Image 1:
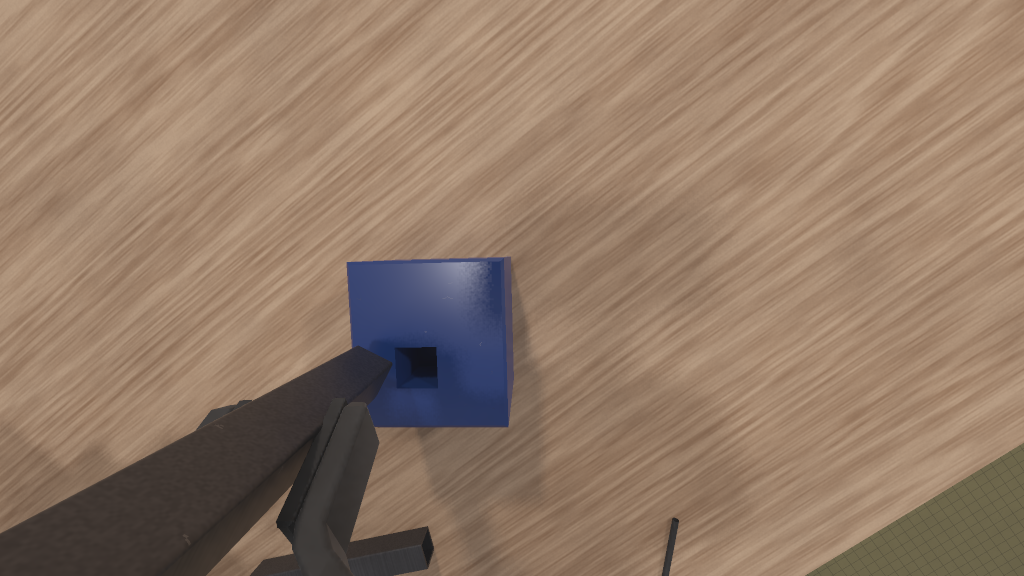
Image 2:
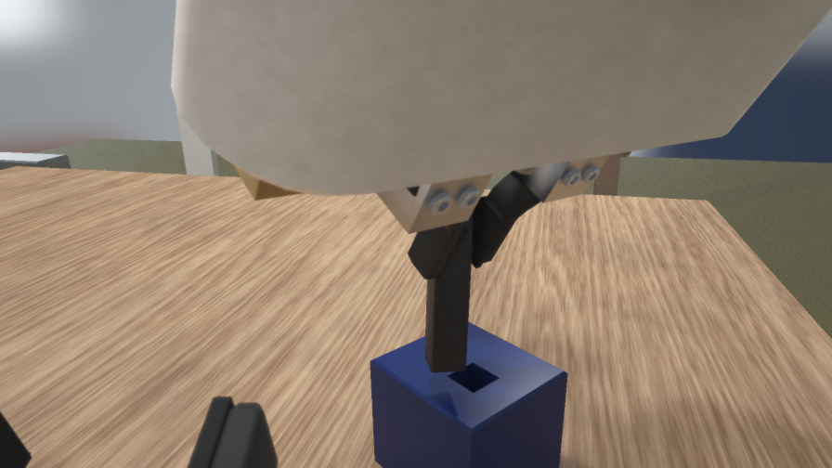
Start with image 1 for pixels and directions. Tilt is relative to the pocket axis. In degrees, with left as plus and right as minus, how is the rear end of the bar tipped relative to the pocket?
-5°
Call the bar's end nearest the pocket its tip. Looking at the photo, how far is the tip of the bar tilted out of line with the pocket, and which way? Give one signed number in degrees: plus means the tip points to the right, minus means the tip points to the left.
-5°
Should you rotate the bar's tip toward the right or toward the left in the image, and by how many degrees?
Toward the right, 5°
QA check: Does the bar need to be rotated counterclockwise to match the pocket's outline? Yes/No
Yes
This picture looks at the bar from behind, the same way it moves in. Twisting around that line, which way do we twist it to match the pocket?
Counterclockwise.
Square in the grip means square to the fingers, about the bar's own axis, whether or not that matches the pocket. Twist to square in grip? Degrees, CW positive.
-29°
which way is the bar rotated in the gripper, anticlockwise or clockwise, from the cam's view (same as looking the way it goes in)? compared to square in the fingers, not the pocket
clockwise
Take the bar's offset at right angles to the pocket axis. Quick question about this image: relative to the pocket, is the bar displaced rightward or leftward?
It's displaced leftward.
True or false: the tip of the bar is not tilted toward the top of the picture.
True
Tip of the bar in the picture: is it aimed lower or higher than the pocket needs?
lower
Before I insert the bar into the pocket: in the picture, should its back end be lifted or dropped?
Dropped
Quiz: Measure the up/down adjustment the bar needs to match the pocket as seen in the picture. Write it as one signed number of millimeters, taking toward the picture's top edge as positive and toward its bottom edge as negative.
-1.4 mm
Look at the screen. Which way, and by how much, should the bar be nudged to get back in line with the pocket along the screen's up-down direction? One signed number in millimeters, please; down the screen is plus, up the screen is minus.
+1.4 mm
